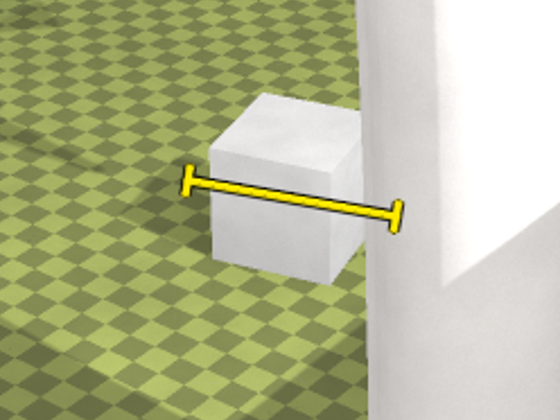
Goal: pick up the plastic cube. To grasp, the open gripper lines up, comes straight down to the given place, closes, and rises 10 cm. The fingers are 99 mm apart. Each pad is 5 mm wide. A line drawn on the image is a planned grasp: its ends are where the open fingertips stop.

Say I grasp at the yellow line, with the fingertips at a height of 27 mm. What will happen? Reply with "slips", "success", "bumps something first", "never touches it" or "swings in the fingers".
success
